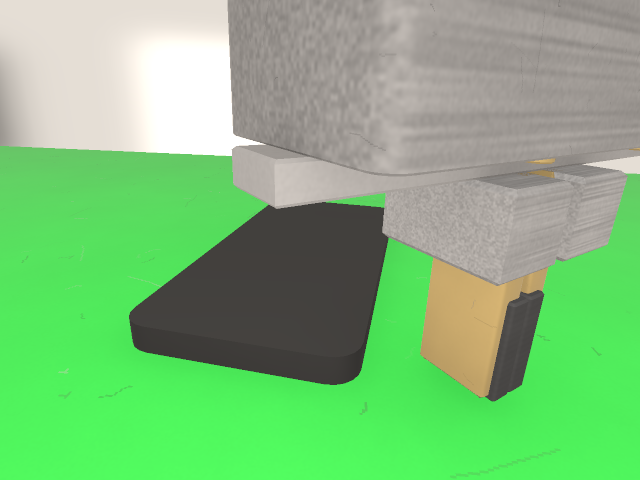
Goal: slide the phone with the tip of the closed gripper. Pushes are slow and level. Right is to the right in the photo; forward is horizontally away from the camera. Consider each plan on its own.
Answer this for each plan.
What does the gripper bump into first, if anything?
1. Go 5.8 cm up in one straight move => Nothing
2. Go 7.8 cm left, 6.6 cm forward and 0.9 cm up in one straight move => The phone
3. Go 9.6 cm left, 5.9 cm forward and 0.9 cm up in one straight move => The phone
